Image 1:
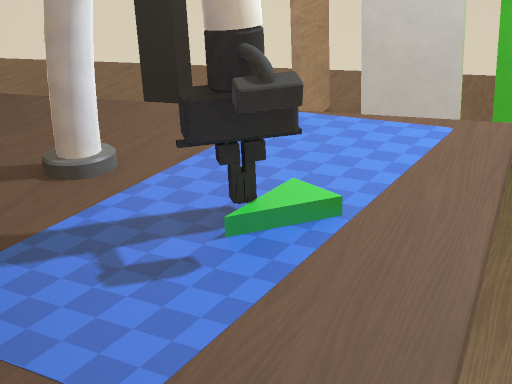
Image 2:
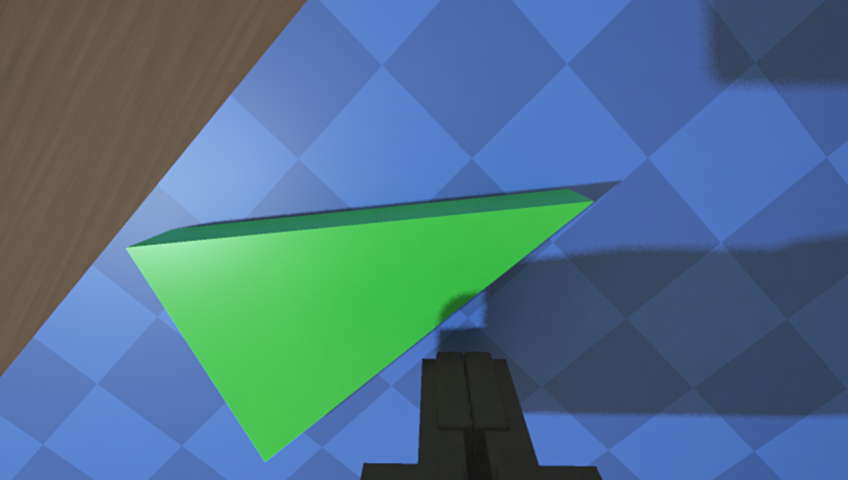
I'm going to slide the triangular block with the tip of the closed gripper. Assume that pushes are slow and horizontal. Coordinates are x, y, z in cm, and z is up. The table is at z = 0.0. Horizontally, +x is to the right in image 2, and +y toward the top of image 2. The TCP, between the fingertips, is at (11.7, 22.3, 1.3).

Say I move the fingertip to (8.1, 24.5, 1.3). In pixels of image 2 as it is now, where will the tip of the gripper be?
(342, 315)

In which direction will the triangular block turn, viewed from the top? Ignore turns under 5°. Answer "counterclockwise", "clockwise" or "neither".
neither
